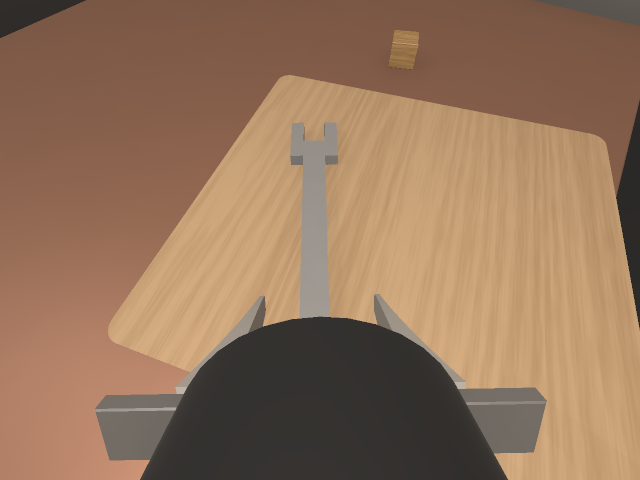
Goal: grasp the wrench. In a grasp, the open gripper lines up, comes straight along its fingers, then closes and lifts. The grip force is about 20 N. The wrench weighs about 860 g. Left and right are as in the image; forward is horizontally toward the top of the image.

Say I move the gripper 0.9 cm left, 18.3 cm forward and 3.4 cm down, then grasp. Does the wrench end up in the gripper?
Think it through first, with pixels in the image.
Open fingertips: (279, 122) and (340, 121)
Their height above the table: 7.6 cm
Way in: clear.
Between the pads: nothing. They close 7.7 cm to the side of it.
Answer: No
